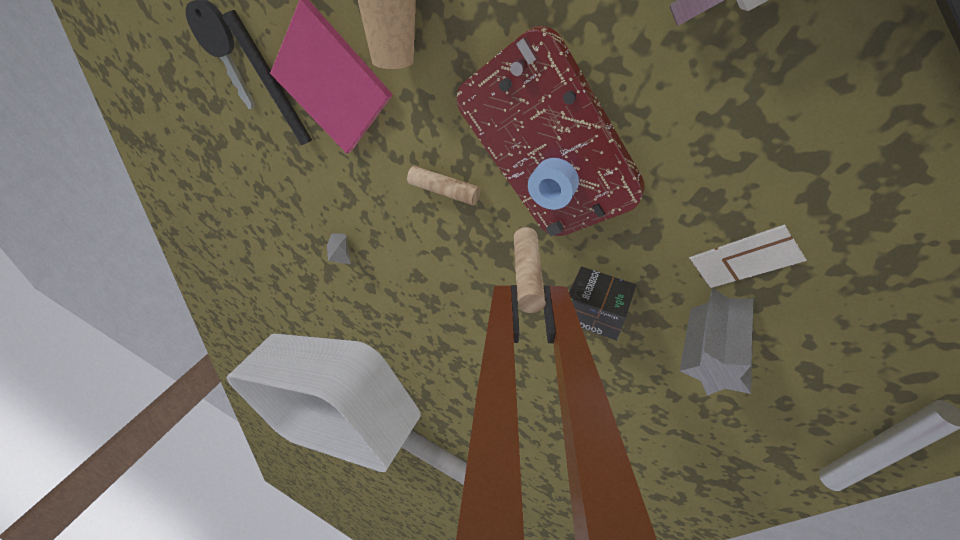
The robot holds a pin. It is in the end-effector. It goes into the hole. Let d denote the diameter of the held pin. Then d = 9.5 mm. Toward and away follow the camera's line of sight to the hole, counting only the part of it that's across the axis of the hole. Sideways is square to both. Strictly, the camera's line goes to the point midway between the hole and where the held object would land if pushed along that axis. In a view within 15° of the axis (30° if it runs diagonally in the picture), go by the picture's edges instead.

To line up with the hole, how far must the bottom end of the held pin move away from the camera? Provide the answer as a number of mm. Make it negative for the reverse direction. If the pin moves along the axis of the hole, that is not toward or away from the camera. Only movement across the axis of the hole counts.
-12

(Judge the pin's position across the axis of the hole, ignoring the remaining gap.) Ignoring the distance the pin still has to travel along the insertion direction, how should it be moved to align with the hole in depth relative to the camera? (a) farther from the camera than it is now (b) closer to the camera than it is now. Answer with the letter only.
b
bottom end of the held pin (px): (525, 236)
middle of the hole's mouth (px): (549, 189)
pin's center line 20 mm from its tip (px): (528, 270)
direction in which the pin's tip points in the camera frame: [0.02, -0.68, 0.73]
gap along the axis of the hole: 20 mm
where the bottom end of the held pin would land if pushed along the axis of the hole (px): (542, 210)
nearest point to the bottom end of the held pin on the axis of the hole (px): (532, 214)
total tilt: 24.7 degrees
